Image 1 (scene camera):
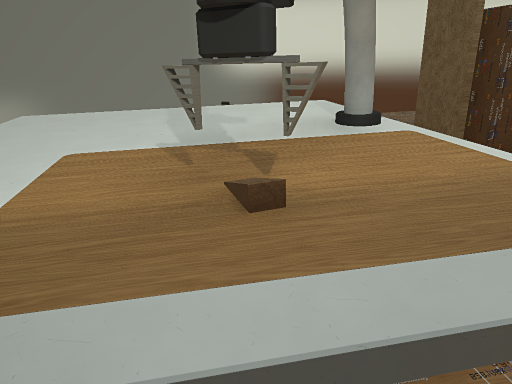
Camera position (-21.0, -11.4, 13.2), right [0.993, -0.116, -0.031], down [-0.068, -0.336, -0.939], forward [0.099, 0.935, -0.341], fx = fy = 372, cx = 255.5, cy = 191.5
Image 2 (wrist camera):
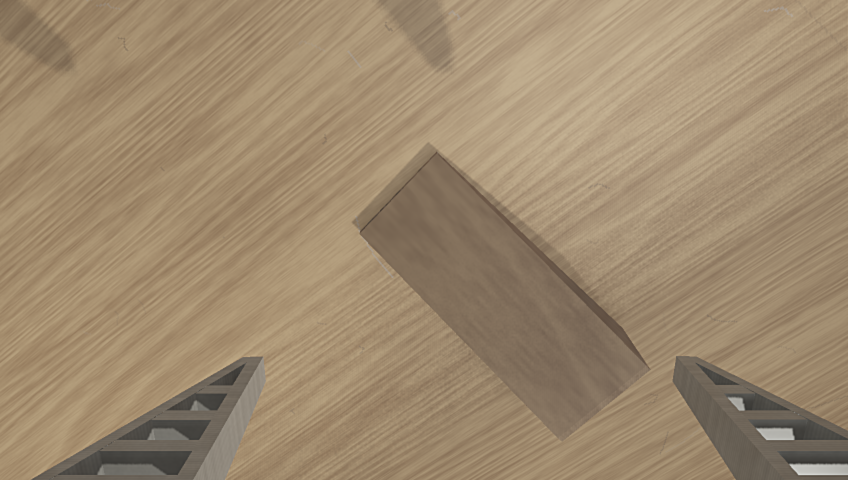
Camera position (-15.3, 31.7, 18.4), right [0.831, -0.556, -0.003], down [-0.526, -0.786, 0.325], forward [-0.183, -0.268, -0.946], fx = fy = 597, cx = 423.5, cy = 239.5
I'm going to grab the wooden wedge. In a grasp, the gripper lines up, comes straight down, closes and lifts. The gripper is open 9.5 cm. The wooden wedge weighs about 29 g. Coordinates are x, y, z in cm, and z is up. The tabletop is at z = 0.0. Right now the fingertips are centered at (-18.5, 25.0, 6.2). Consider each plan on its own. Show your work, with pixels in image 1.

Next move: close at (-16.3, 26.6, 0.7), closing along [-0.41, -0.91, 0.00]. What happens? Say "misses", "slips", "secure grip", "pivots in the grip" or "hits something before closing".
Open fingertips: (248, 193) and (273, 166)
Their height above the table: 0.7 cm
Way in: a finger hits the wooden wedge at (249, 182).
Answer: hits something before closing

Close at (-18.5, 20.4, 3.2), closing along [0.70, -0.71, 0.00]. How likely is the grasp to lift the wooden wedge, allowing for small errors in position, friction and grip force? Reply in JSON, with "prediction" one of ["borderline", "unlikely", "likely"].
Open fingertips: (208, 167) and (290, 185)
Their height above the table: 3.2 cm
Way in: clear.
Between the pads: nothing. They close 0.5 cm short of it.
Answer: {"prediction": "unlikely"}

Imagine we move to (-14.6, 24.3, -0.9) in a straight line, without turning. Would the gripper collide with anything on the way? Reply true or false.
Path of the gripper's tip: (240, 132) to (281, 199)
Height above the table: 6.2 cm to -0.9 cm
After 6.5 cm, a finger hits the wooden wedge at (232, 181).
Answer: true
